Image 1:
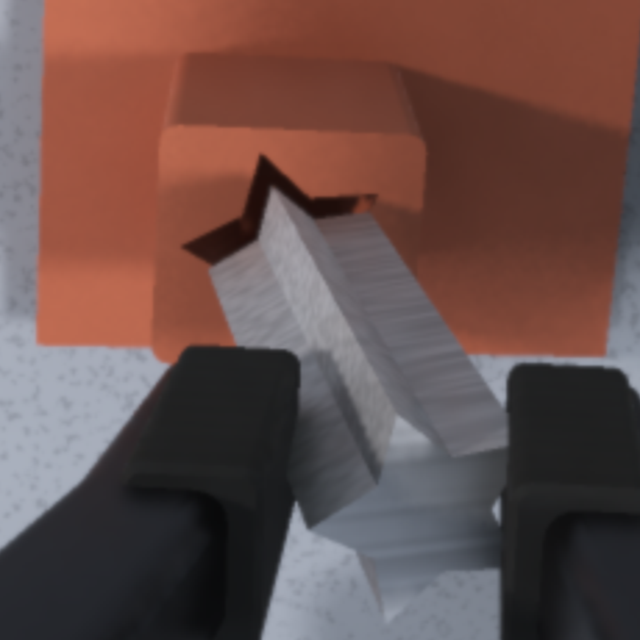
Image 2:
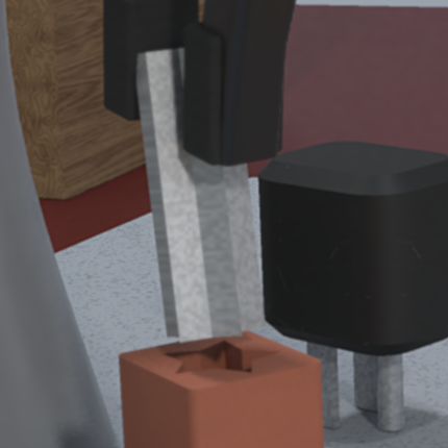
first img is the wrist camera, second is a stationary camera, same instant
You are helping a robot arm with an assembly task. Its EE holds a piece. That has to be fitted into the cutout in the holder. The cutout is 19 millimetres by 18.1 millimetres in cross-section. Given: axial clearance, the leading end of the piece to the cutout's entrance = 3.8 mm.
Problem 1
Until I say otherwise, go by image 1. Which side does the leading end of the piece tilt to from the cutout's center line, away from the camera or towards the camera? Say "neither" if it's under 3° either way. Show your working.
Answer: Leading end at [297, 264]
30 mm back along its center line: [377, 418]
If it were straight, that would be at [307, 412]
The difference has a component of 14.8 px away from the camera
At about 12.47 px/mm, that's 14.8 / 12.47 = 1.2 mm
Its rear end leans asin(1.2 / 30) = 2° that way, so its leading end points towards the camera
Answer: neither
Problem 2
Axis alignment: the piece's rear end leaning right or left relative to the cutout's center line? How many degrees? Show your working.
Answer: Leading end at [297, 264]
30 mm back along its center line: [377, 418]
If it were straight, that would be at [307, 412]
The difference has a component of 69.8 px right
At about 13.71 px/mm, that's 69.8 / 13.71 = 5.1 mm
Its rear end leans asin(5.1 / 30) = 10° that way, so its leading end points left
Answer: 10° right
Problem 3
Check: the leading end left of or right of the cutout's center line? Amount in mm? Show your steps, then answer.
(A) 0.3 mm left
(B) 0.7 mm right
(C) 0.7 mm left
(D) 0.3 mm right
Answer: Leading end at [297, 264], cutout at [288, 250]
Gap along the axis ≈ 3.8 mm
Pushed straight in, it lands at [296, 249]
Its miss has a component of 7.5 px right
Scale that way ≈ 10.81 px/mm
Offset = 7.5 / 10.81 = 0.7 mm
Answer: B
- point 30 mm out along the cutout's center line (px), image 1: [296, 391]
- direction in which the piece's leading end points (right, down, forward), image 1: [-0.30, -0.25, 0.92]
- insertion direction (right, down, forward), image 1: [-0.13, -0.23, 0.96]
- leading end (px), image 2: [214, 333]
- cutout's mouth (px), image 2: [218, 358]
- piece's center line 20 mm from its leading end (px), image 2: [199, 204]
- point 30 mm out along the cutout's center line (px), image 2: [209, 167]
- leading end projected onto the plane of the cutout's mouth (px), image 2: [215, 357]
